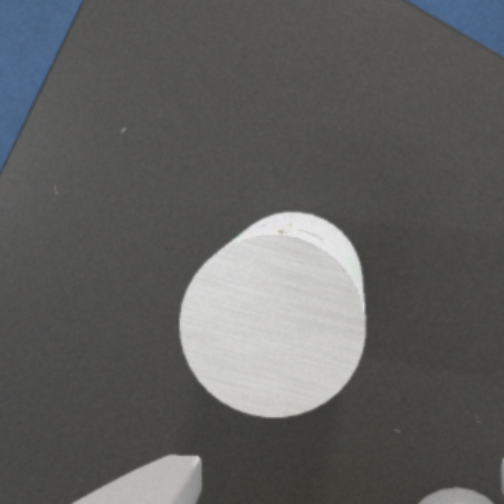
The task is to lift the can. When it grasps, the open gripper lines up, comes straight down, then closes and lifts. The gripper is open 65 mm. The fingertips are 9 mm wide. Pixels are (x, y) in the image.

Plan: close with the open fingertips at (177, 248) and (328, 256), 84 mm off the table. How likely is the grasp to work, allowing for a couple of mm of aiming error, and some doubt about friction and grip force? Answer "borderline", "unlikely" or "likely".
unlikely
